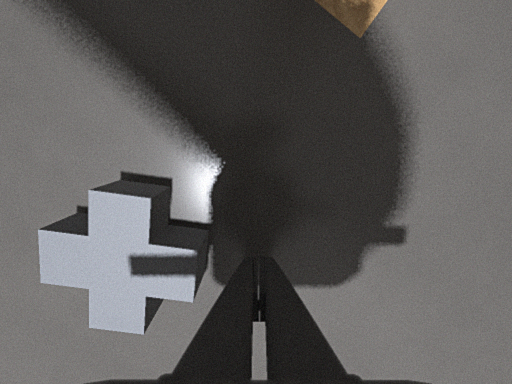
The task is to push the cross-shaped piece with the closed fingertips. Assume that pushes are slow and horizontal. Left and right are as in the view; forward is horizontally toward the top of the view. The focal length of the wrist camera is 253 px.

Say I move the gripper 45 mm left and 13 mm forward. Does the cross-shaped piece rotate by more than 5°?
Yes

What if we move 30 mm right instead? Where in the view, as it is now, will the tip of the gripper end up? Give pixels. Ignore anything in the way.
(316, 268)

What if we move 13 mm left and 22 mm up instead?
(229, 293)
